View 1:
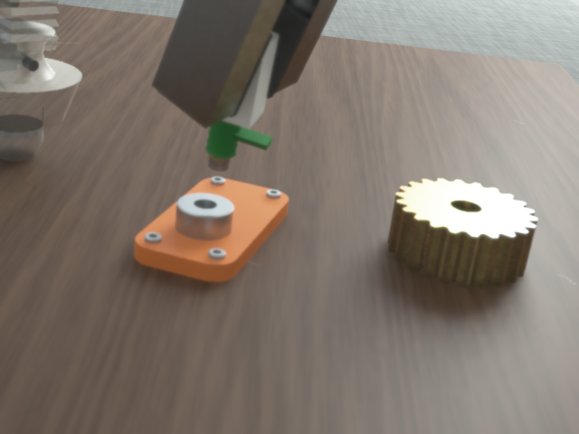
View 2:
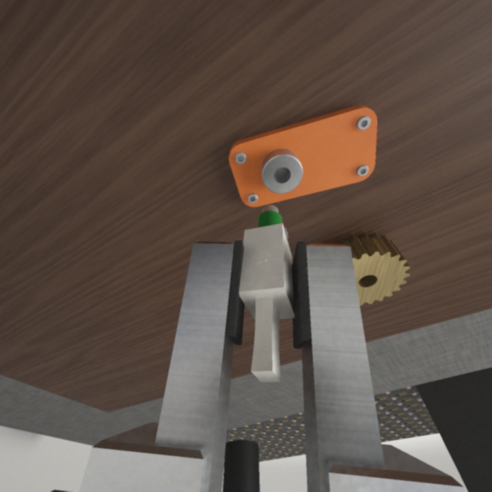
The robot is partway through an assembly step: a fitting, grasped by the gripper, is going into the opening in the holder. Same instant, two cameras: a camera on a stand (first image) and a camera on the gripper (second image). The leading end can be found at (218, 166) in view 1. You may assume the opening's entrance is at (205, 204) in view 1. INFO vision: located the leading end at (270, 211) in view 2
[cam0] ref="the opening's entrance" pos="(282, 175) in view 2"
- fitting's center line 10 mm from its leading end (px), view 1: (223, 135)
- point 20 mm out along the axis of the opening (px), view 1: (210, 141)
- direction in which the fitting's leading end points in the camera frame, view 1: [-0.19, 0.82, 0.53]
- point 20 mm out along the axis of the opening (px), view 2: (288, 198)
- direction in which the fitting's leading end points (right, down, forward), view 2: [0.08, -0.74, 0.67]
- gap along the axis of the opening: 16.2 mm
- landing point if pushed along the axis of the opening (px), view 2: (267, 191)
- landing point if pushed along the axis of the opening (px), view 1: (213, 217)
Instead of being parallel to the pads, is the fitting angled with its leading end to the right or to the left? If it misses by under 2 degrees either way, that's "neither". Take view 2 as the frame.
neither
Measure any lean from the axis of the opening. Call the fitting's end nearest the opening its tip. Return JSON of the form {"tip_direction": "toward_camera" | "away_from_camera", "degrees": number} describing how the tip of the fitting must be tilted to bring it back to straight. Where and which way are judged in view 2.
{"tip_direction": "away_from_camera", "degrees": 7}
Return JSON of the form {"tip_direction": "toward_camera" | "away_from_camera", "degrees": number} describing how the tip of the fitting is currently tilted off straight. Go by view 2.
{"tip_direction": "toward_camera", "degrees": 7}
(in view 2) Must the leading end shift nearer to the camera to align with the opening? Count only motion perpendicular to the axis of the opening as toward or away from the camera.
yes
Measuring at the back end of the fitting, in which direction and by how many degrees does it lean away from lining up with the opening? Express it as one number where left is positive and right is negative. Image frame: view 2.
+6°
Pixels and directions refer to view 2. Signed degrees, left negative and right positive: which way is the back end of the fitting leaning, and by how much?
-6°
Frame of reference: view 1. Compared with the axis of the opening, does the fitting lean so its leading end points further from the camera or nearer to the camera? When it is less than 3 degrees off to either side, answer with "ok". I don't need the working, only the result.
further
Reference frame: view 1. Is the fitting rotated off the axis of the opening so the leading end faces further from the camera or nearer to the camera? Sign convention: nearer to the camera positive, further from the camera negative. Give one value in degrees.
-9
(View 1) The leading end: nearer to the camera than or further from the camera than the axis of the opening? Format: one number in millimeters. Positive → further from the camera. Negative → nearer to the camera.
-9.1
